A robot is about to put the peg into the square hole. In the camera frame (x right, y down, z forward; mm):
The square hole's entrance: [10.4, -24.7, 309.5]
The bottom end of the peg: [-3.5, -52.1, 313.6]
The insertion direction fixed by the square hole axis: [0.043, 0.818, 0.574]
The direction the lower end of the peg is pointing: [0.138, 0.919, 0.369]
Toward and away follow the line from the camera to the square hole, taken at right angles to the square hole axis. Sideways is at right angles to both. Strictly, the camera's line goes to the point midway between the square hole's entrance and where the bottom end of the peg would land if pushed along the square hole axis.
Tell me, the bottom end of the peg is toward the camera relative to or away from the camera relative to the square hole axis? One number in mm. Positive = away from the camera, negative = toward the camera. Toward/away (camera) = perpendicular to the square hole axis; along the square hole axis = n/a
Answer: 19.2
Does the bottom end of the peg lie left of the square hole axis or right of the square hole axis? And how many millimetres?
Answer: Left, 12.9 mm
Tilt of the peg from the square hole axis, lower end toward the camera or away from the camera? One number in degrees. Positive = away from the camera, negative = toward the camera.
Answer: -13
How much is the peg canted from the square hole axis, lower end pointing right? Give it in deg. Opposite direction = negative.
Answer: 5
